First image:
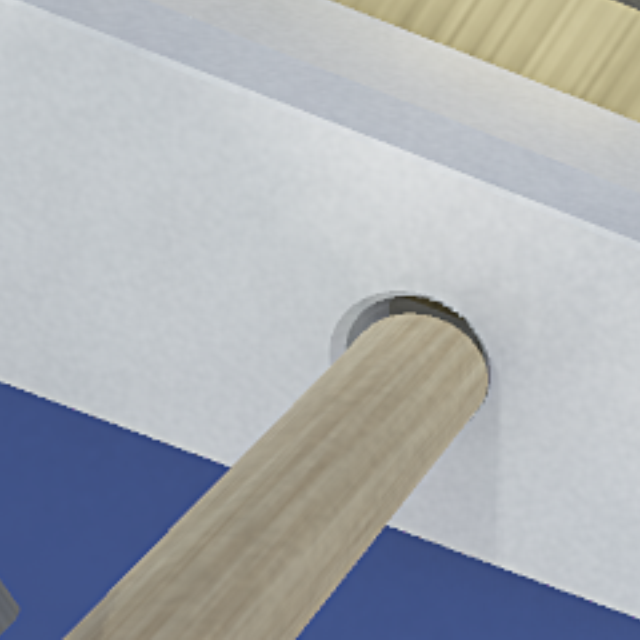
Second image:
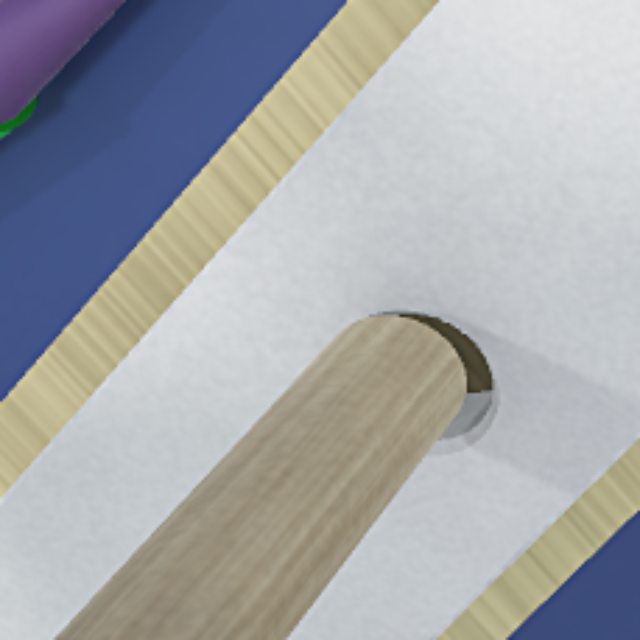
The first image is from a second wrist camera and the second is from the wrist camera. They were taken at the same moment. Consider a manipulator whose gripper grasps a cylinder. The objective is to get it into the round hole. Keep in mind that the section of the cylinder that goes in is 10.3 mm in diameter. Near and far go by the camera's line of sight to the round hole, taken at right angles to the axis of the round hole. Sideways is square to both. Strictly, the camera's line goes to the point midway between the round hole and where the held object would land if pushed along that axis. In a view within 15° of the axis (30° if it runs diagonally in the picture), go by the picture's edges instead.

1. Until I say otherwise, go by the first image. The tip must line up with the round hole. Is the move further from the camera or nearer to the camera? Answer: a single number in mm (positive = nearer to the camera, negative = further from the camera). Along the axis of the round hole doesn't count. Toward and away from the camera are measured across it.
-2.0

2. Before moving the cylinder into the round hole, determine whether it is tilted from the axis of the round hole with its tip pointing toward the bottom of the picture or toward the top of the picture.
up

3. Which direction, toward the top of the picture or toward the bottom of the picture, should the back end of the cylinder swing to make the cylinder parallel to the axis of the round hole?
up
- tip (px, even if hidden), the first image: [426, 365]
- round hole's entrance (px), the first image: [409, 364]
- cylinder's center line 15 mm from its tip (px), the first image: [318, 487]
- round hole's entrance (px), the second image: [415, 384]
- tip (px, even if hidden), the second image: [402, 369]
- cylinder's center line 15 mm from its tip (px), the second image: [292, 499]
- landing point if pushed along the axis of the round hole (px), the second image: [411, 358]
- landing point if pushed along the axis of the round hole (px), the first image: [435, 356]

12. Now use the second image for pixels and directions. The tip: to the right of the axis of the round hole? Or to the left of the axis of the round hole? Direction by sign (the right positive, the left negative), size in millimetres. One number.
-1.5

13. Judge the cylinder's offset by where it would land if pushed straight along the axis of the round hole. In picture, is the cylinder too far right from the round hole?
No

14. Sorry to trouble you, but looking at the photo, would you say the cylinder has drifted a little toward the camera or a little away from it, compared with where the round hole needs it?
toward
